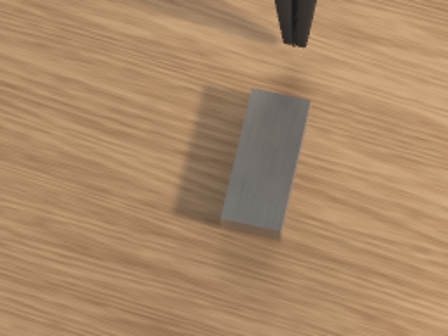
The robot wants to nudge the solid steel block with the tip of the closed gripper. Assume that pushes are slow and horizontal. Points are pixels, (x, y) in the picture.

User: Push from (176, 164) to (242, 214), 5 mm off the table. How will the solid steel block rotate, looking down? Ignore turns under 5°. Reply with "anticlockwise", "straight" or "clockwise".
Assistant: anticlockwise

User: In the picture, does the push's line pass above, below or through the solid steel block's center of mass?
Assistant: Below it

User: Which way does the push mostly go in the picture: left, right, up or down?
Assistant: right
